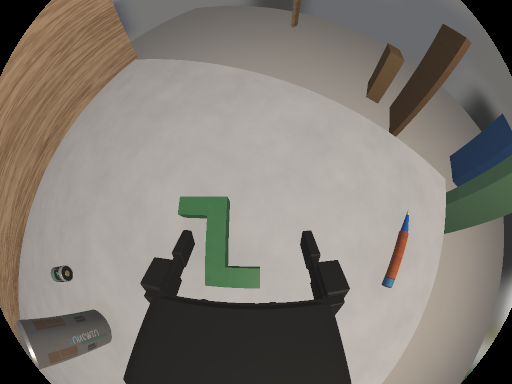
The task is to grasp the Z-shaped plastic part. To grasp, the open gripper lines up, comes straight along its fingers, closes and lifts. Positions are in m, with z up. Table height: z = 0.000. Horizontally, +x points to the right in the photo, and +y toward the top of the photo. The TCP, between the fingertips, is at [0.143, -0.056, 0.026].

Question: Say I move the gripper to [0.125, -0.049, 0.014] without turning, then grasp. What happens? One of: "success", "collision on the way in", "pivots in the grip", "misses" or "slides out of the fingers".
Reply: success
